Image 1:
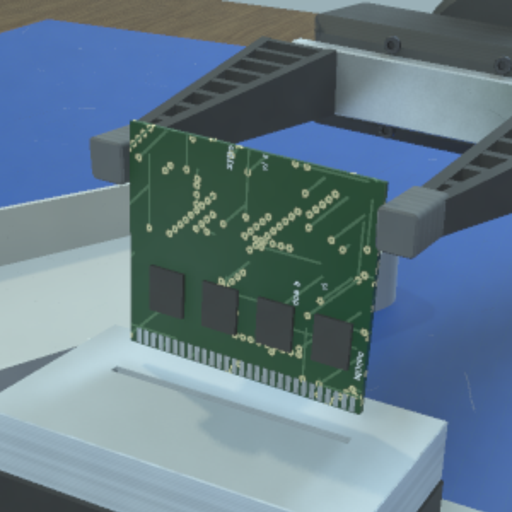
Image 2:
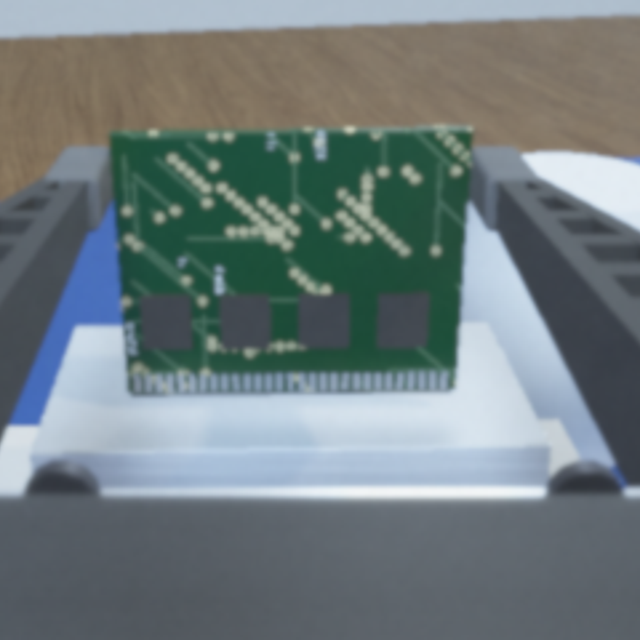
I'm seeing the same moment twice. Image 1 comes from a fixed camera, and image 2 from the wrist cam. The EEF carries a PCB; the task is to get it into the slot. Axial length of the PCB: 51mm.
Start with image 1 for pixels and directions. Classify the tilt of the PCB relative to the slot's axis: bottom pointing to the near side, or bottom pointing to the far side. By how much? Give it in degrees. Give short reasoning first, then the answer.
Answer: If it were straight, the PCB would be seen about 60° from end-on
It's seen about 64° from end-on
Its rear end leans 64 - 60 = 4° to the far side, so its bottom points to the near side
Final answer: Near side, 4°

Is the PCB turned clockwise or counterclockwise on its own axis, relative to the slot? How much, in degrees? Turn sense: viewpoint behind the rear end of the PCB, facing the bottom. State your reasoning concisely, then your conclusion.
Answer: Across its bottom, its midline runs from (136, 341) to (357, 413)
Matched to the slot, that would run from (134, 342) to (358, 411)
So it's rolled about 1° clockwise
Final answer: Clockwise, 1°

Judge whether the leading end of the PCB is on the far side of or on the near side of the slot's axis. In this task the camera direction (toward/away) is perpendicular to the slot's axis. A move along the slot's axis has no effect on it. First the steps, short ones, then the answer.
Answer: Image 1: bottom at (242, 375), slot at (227, 403)
Image 2: bottom at (291, 389), slot at (291, 391)
Let g be the gap along the axis, d the offset away from image 1's camera, and s the offset to the right in image 1
s ≈ 3.5 mm
In image 1 it looks 6.1 mm out along the axis: 0.86 g + 0.52 d = 6.1
In image 2 it looks 0.4 mm out along the axis: 0.86 g - 0.42 d - 0.3 s = 0.4
Solving: g = 4.1 mm, d = 4.9 mm
Final answer: Far side
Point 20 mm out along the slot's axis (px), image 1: (225, 322)
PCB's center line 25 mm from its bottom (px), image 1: (247, 271)
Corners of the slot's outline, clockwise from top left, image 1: (111, 370), (117, 366), (351, 438), (346, 443)
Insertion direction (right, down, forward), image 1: [-0.09, 0.85, 0.51]
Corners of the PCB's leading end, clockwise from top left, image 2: (134, 388), (449, 385), (451, 390), (132, 393)
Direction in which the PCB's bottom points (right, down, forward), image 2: [0.01, 0.94, 0.34]
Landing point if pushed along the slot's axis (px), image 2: (291, 409)
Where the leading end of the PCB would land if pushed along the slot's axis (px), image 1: (242, 391)

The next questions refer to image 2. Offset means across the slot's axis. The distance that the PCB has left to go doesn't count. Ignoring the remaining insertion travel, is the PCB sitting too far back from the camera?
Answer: No.
